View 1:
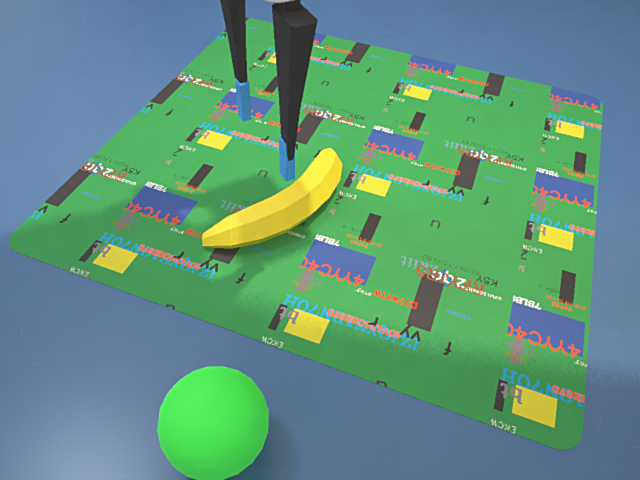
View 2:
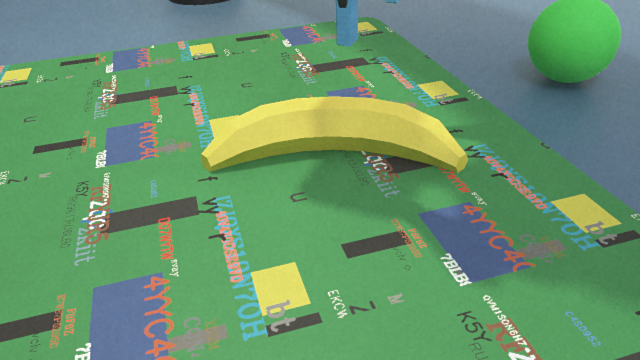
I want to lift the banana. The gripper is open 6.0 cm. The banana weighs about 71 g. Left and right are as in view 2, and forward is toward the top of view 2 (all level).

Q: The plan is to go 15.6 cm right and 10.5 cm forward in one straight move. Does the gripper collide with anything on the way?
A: No
